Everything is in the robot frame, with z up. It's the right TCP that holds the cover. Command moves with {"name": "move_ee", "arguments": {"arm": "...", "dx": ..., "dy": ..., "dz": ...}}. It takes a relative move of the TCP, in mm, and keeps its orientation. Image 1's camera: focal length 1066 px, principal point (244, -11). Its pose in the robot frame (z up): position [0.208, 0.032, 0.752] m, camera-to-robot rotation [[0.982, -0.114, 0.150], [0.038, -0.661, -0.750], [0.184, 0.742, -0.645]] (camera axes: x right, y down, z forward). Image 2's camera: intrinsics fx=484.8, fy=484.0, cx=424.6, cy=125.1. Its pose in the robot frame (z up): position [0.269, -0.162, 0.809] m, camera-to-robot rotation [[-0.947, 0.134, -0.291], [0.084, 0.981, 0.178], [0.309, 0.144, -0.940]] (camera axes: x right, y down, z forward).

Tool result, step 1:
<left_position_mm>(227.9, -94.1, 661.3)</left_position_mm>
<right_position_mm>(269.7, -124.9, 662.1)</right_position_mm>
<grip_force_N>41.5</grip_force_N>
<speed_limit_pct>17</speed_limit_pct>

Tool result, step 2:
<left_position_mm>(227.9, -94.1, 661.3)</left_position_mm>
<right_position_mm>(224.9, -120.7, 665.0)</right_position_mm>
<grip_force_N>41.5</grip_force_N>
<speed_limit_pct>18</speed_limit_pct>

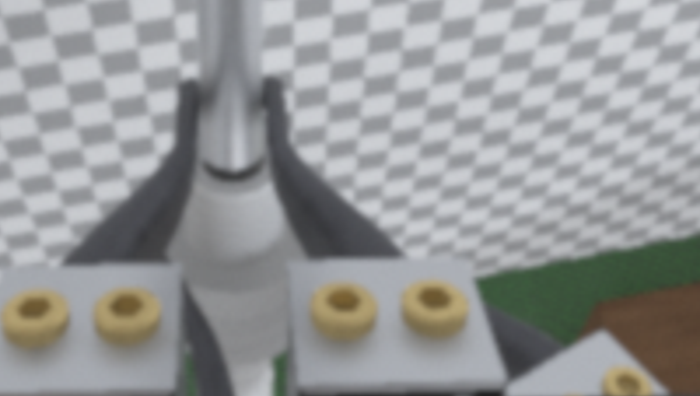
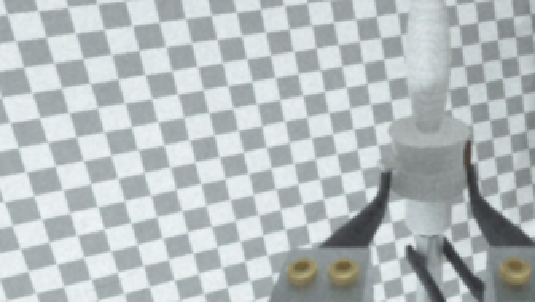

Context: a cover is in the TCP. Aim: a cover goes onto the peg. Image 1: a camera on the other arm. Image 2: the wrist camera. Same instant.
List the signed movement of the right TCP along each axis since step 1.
(-44.8, 4.2, 2.9)
